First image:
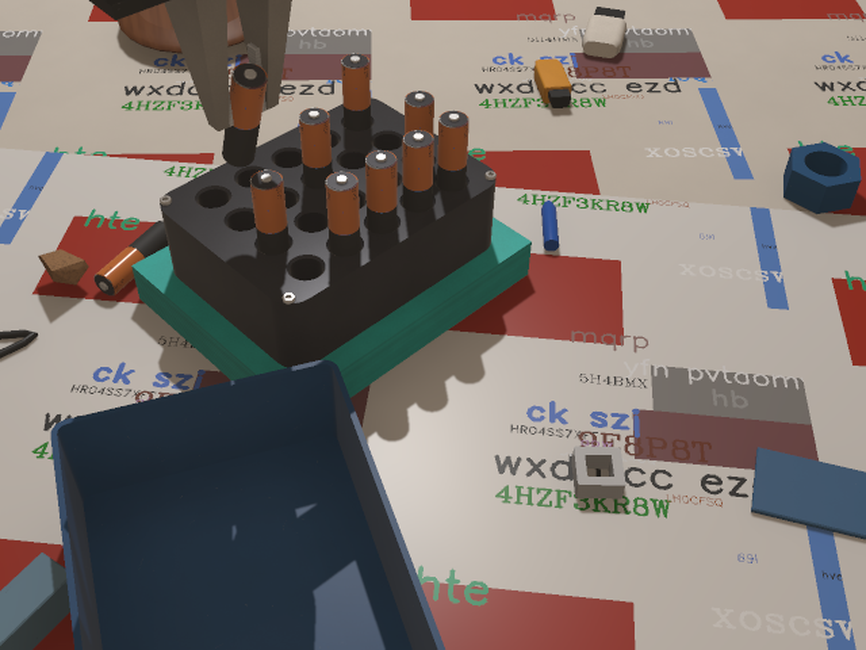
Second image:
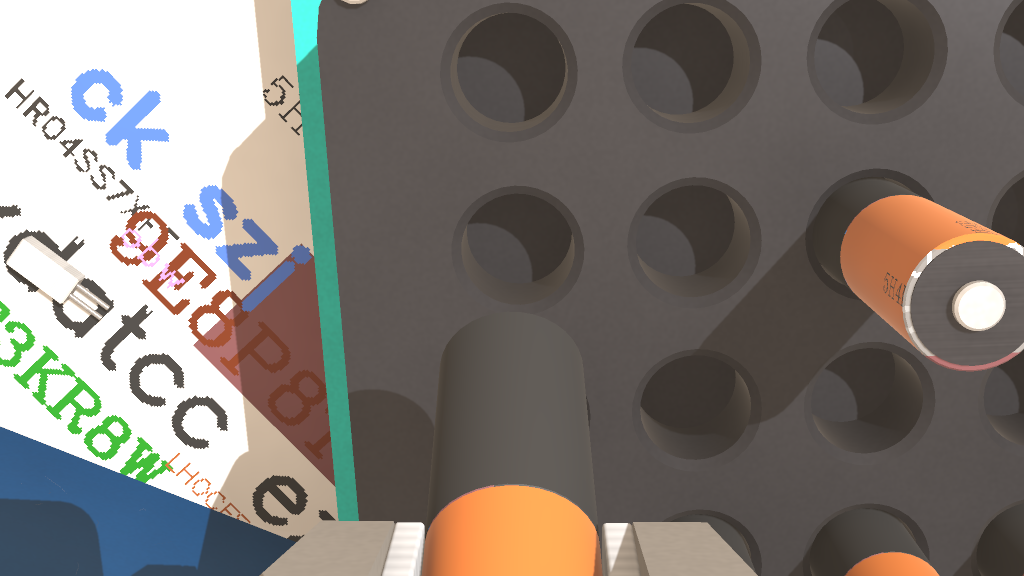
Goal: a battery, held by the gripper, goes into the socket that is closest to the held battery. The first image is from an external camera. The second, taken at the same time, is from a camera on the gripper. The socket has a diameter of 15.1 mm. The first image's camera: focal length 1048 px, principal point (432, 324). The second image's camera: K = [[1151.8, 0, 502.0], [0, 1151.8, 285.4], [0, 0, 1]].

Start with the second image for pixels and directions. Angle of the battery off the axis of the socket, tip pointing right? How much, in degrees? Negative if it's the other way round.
-1

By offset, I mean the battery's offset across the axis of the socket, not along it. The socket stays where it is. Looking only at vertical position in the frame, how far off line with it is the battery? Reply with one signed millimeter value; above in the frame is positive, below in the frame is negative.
-4 mm

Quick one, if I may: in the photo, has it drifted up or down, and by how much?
Down, 4 mm

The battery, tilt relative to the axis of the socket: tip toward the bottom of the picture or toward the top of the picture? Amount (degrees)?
Up, 18°

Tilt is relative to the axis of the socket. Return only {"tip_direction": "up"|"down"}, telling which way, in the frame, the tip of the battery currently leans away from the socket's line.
{"tip_direction": "up"}
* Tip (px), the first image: (238, 154)
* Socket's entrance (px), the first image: (242, 219)
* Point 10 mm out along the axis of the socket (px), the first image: (240, 202)
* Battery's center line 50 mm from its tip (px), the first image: (250, 75)
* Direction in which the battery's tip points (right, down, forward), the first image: [-0.25, 0.51, 0.83]
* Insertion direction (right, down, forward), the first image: [-0.02, 0.70, 0.71]
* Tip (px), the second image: (511, 369)
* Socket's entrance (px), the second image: (517, 251)
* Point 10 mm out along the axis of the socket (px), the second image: (516, 268)
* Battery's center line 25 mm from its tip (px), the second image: (512, 550)
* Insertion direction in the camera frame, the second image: [0.03, -0.23, 0.97]
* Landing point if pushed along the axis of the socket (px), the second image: (517, 280)
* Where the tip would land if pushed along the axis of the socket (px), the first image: (247, 223)

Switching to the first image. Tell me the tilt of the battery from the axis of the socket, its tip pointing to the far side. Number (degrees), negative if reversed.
16

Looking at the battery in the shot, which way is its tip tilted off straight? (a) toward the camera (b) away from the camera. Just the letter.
b
